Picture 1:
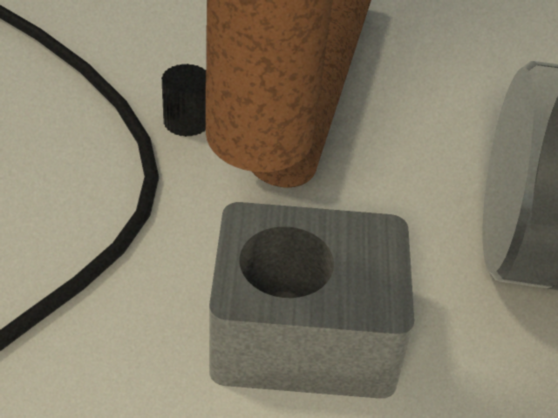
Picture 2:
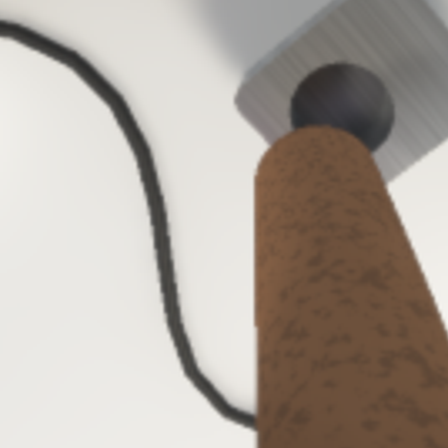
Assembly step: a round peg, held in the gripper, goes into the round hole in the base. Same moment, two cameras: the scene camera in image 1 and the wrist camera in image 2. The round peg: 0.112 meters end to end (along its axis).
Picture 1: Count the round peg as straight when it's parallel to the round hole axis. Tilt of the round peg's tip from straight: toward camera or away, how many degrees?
Away, 4.0°
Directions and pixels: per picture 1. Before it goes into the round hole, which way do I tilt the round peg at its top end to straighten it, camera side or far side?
Far side
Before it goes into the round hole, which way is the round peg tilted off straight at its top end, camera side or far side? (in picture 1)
Camera side
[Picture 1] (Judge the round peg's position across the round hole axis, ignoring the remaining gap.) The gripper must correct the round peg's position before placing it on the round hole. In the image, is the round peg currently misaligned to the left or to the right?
To the left
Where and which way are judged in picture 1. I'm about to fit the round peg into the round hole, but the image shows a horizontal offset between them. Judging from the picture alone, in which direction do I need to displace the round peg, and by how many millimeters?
Right, 9 mm.
